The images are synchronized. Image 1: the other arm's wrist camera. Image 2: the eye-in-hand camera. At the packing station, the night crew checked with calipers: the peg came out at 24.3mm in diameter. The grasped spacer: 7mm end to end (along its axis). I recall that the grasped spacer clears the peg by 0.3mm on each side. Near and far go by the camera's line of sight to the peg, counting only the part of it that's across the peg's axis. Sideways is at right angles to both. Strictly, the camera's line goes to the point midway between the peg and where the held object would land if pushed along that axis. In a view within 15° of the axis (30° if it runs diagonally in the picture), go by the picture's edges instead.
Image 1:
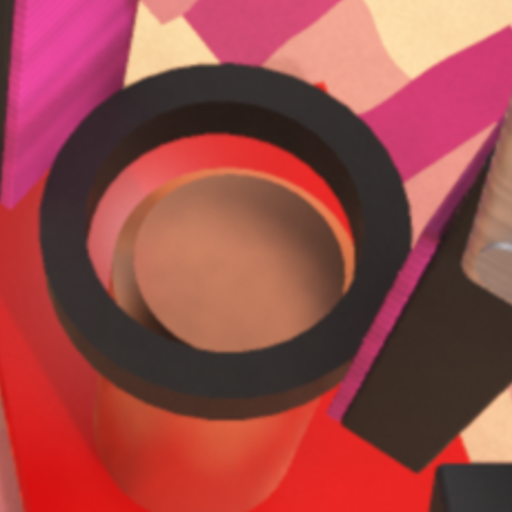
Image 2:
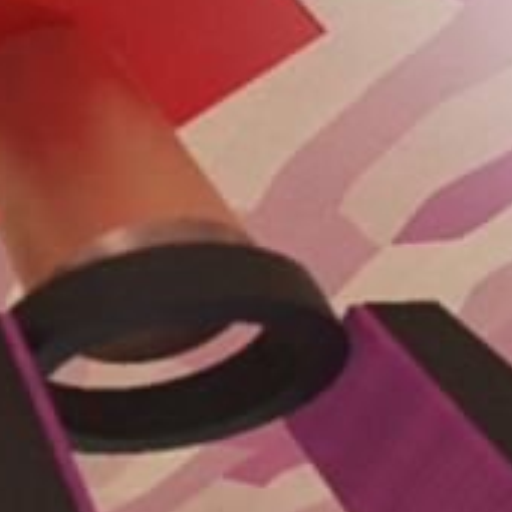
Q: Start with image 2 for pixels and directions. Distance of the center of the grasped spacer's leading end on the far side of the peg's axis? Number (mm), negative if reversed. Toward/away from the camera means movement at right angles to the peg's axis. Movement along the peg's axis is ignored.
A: 0
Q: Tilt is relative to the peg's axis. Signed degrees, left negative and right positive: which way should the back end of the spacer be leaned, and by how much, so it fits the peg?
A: +4°
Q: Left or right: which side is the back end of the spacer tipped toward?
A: Left
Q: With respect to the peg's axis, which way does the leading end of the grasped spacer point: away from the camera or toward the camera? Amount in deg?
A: 6° toward
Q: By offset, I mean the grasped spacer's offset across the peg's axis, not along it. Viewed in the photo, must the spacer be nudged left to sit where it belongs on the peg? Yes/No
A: No
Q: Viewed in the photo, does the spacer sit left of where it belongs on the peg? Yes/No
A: Yes
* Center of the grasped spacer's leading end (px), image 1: (220, 250)
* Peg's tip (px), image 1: (239, 262)
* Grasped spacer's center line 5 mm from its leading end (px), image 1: (222, 228)
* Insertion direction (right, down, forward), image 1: [-0.02, 0.53, 0.85]
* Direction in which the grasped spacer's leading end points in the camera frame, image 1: [0.06, 0.44, 0.89]
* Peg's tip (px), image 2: (153, 309)
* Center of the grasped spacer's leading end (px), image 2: (141, 332)
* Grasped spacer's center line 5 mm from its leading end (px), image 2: (159, 373)
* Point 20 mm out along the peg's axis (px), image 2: (245, 477)
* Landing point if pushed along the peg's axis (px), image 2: (133, 316)
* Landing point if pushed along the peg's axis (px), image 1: (217, 261)
